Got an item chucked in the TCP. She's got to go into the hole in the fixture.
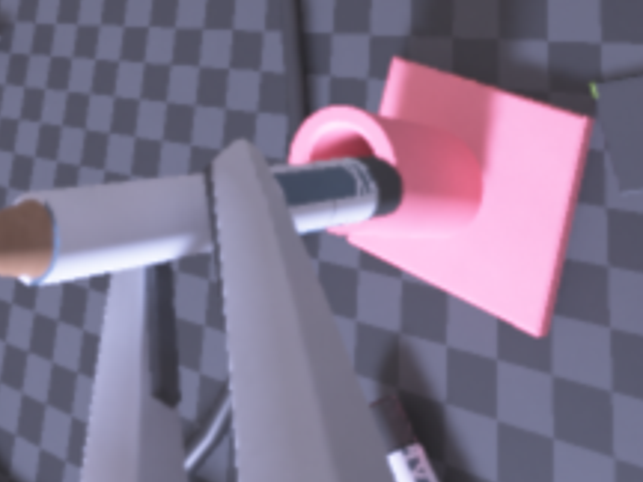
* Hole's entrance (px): [340, 168]
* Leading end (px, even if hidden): [380, 185]
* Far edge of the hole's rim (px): [305, 164]
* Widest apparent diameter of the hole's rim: 86 px
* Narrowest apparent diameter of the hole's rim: 71 px
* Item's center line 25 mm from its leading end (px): [311, 195]
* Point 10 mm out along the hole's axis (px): [317, 165]
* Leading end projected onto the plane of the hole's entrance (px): [408, 188]
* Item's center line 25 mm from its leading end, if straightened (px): [316, 177]
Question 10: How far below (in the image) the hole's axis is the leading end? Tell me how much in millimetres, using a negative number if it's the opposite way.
+2.4
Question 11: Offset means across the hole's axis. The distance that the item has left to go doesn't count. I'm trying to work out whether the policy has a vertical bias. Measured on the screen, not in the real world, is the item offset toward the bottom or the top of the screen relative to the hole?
Bottom
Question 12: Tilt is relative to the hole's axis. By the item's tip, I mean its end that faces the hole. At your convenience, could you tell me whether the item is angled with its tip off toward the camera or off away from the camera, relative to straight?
Toward
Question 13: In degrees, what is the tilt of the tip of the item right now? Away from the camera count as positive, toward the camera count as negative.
-2°
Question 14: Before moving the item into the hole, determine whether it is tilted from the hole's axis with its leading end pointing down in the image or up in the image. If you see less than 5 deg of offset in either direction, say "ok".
Up
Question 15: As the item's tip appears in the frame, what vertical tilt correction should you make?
Tip tilted down
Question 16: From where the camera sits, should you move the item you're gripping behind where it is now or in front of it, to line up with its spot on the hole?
Behind
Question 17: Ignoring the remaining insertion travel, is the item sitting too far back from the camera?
No.
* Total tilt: 8 deg
